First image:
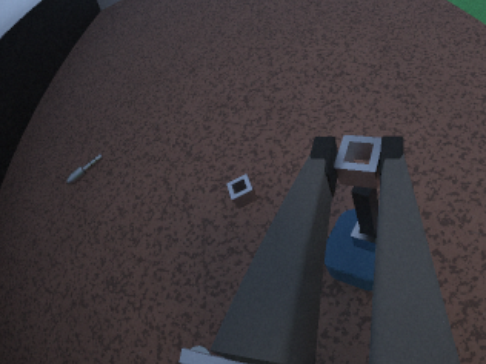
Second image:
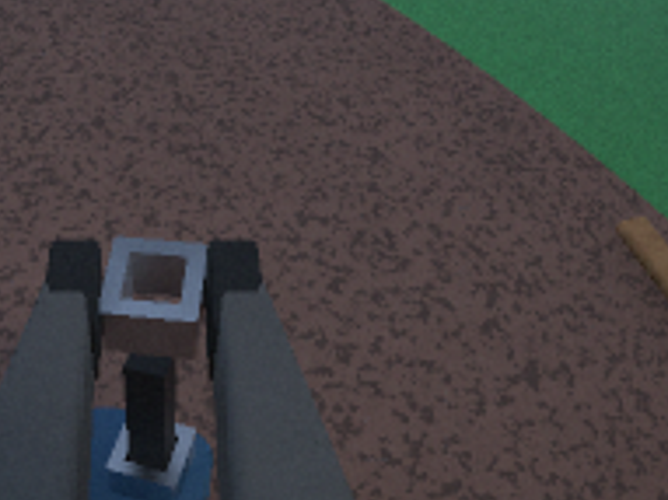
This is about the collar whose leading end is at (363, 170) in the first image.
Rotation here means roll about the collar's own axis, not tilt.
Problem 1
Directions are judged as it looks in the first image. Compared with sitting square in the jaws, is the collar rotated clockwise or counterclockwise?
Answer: clockwise
